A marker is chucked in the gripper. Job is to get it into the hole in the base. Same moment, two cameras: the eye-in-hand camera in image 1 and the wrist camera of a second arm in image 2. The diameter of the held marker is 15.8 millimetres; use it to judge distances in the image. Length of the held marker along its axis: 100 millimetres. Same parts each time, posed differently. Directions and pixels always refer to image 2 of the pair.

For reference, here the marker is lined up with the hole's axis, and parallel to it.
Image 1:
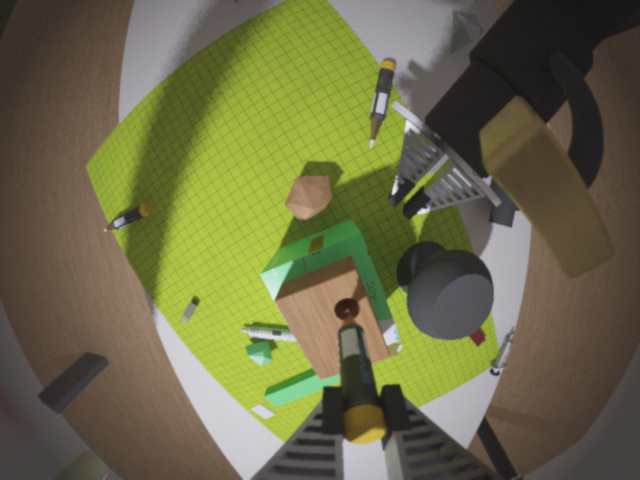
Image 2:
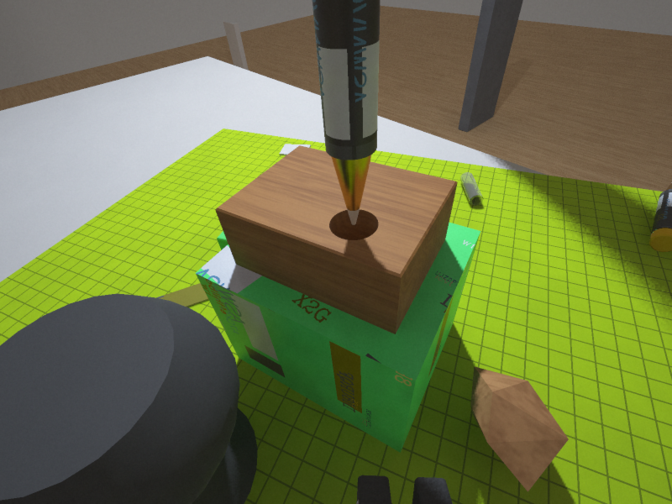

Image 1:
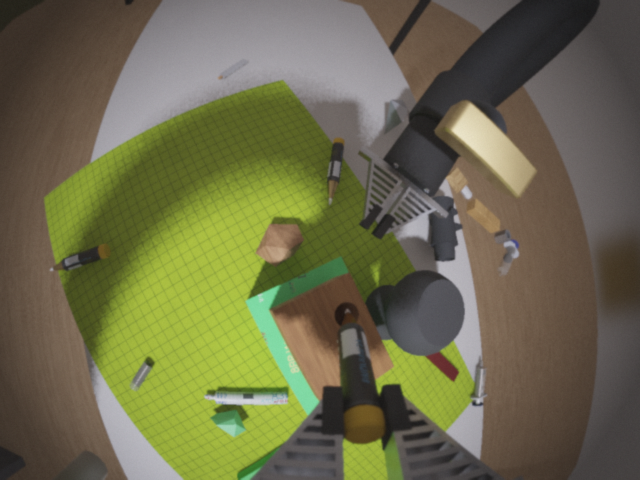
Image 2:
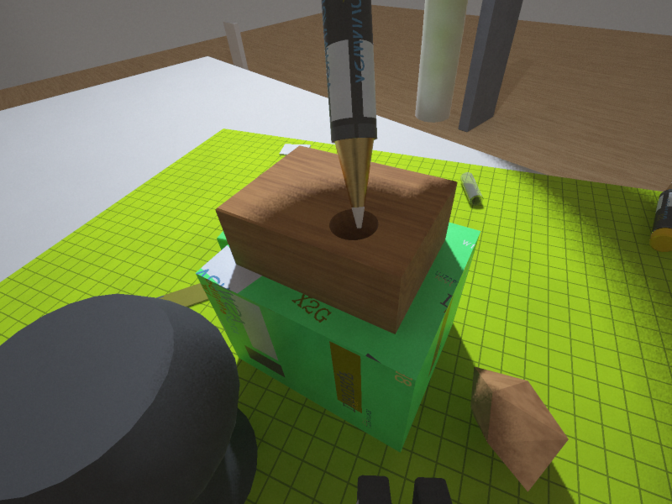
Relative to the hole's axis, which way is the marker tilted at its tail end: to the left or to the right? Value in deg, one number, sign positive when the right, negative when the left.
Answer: -2

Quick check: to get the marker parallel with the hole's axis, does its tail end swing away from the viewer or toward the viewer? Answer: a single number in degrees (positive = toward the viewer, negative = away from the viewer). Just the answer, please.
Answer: +32

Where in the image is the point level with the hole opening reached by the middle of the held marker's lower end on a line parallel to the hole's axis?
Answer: [359, 228]

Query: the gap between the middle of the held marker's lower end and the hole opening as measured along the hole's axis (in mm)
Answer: 1

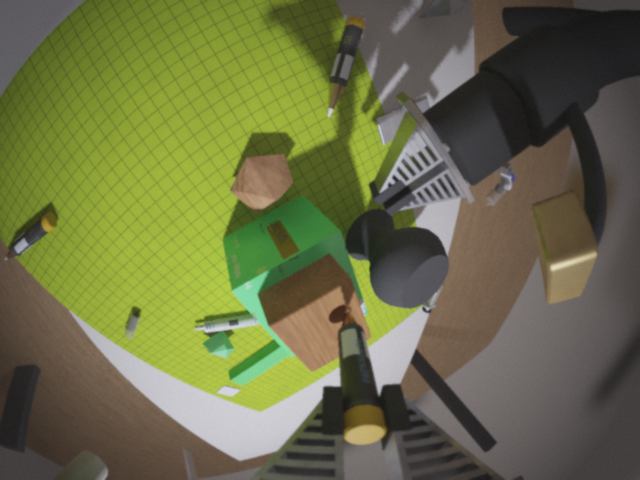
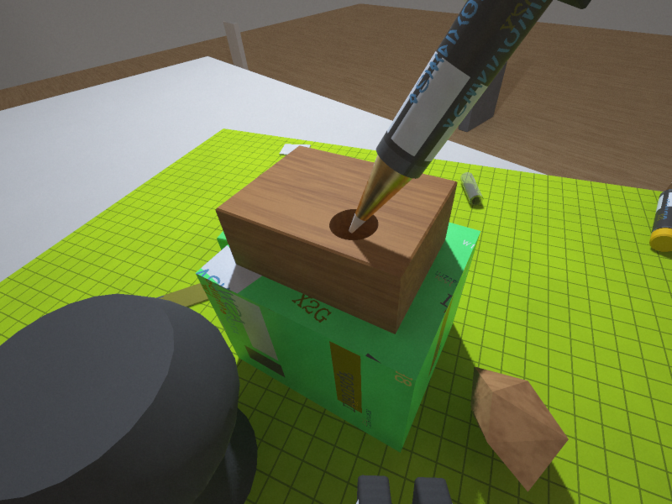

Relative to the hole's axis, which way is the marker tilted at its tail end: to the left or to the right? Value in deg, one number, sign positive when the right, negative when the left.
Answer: +30

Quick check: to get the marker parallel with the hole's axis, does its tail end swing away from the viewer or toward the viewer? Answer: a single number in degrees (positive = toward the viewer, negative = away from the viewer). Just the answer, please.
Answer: +2

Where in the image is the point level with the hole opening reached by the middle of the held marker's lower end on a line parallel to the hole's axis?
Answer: [351, 234]

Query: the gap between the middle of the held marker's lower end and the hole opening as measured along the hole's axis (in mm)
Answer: 1

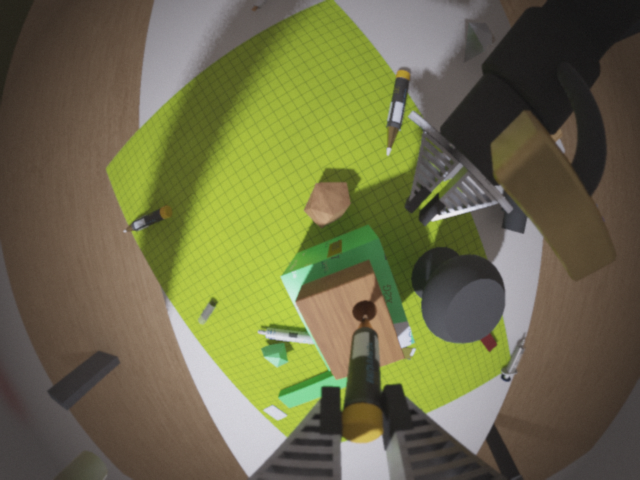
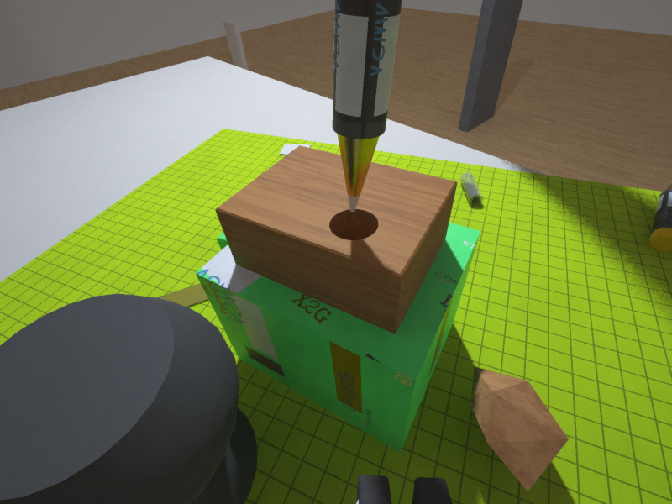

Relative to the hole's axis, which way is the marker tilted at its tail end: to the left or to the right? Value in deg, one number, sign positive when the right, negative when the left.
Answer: +5

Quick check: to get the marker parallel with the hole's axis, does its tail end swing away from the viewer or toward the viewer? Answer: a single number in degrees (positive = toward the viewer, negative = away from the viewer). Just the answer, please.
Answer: +1

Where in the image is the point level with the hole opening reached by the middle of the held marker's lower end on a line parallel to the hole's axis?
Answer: [353, 223]

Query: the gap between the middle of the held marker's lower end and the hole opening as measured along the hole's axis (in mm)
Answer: 6

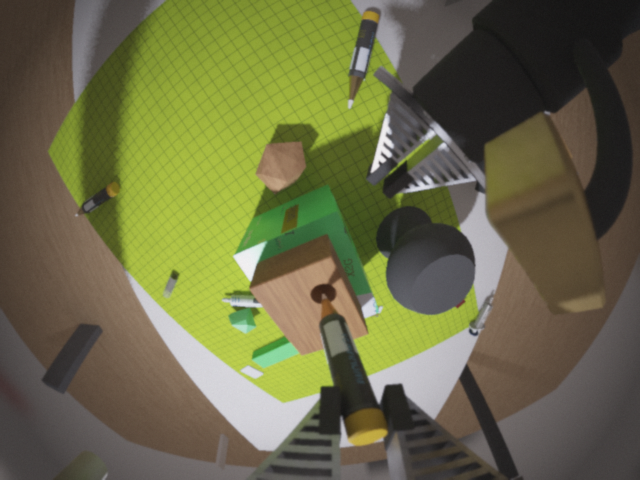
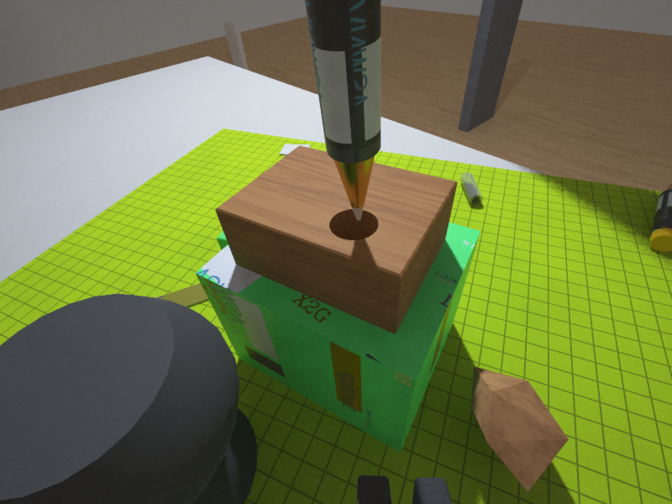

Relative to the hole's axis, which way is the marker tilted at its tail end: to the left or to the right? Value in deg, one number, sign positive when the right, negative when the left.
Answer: -2

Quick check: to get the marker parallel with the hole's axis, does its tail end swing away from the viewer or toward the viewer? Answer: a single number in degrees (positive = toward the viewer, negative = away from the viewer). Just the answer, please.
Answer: -8

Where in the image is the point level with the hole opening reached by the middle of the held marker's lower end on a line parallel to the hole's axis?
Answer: [358, 226]

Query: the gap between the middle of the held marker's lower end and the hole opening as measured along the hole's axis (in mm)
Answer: 4

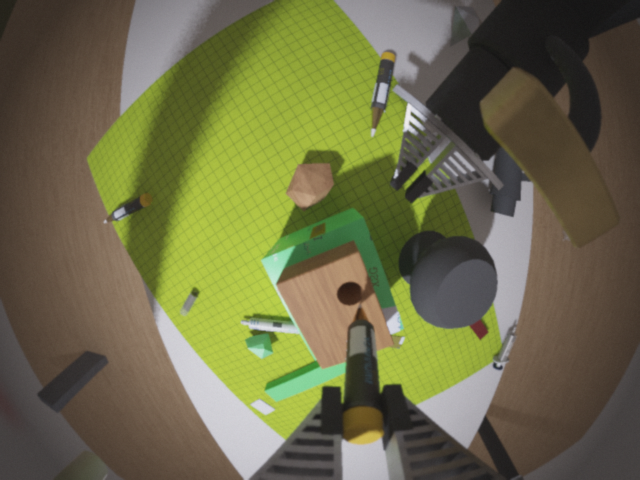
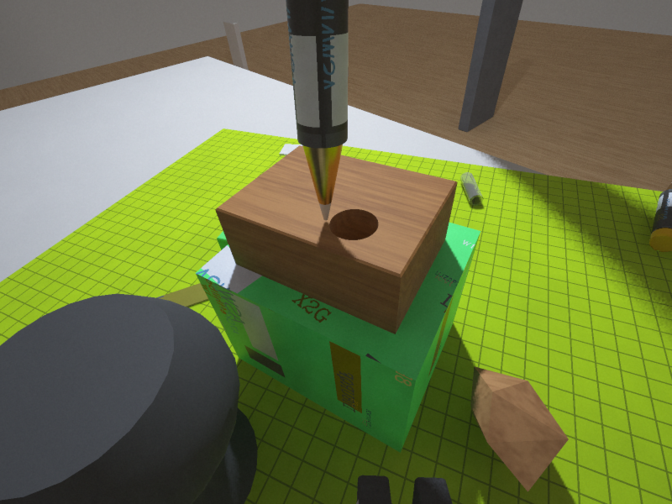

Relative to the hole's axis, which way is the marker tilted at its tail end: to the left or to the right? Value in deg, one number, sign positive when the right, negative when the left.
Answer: +3

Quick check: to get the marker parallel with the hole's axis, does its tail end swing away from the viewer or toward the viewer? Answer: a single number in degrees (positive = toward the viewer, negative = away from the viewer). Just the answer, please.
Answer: +6

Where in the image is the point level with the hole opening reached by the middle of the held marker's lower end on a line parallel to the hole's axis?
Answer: [326, 221]

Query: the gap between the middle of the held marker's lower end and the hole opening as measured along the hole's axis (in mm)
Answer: 1
